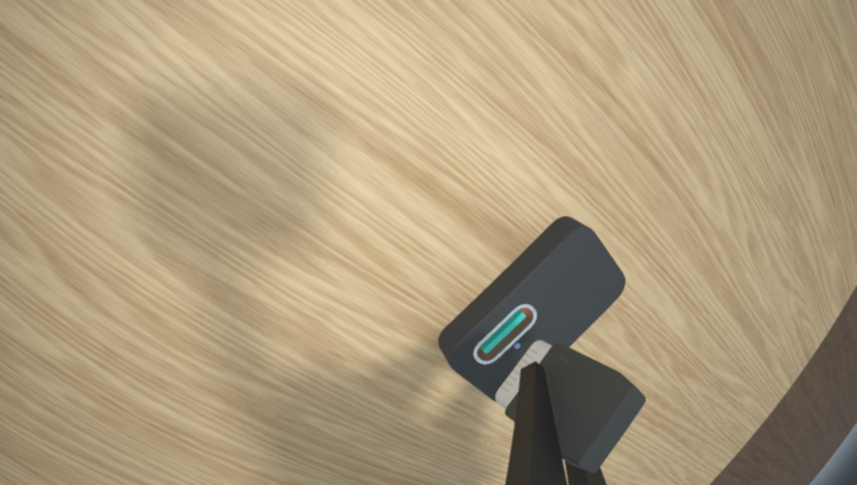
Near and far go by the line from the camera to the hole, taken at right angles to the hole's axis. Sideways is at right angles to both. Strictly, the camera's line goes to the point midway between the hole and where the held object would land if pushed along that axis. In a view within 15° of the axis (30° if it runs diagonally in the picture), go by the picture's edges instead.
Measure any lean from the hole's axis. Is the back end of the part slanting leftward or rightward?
It slants rightward.
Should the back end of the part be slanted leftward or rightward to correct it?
It should be slanted leftward.
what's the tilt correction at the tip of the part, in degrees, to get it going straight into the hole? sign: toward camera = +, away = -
+2°
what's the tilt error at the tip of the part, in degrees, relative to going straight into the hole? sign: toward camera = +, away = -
-2°
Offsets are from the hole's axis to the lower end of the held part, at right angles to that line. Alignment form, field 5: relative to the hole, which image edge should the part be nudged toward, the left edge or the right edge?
Right edge
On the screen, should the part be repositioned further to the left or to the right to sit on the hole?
It should be repositioned further to the right.
